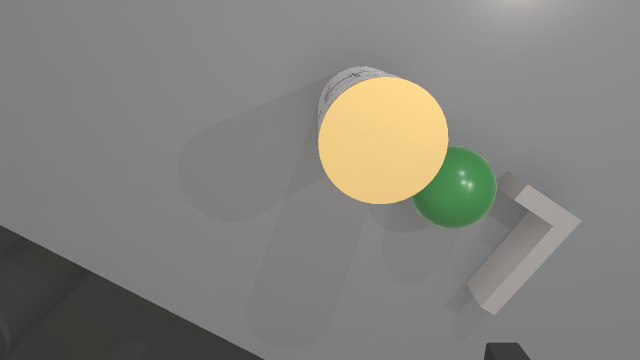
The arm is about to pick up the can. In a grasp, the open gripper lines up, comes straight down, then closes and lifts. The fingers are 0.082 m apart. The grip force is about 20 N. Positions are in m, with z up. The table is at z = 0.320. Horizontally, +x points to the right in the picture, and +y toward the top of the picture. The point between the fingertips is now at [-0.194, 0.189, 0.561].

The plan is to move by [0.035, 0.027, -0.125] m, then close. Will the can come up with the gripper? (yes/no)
yes
